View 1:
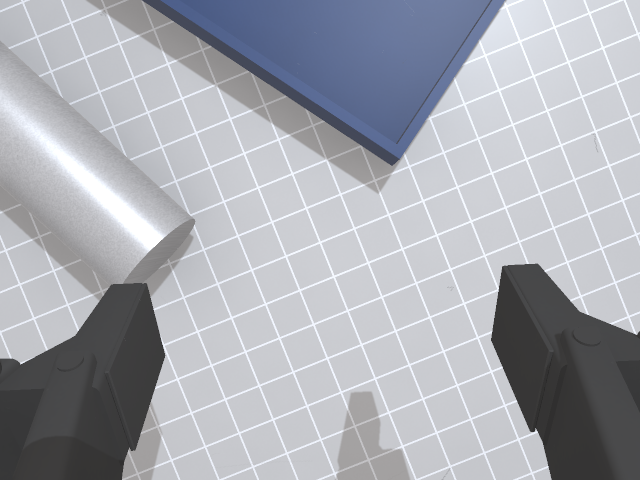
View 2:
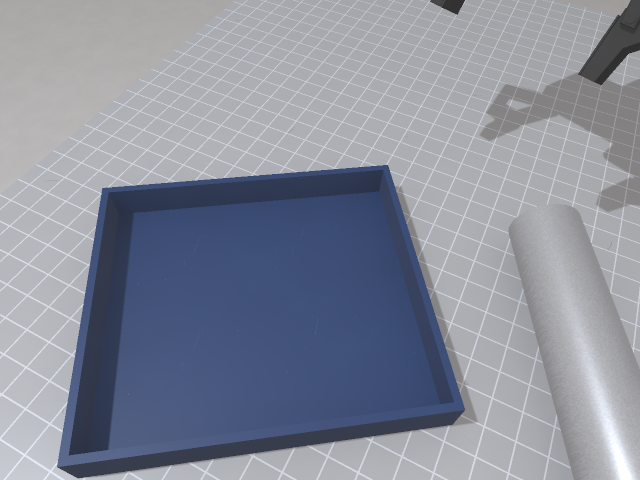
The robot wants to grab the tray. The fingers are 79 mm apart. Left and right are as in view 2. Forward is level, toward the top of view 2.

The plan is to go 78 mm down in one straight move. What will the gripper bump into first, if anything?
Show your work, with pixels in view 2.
Path of the gripper's tip: (511, 41) to (469, 152)
Height above the table: 105 mm to 27 mm
Nothing is in the way.
Answer: Nothing
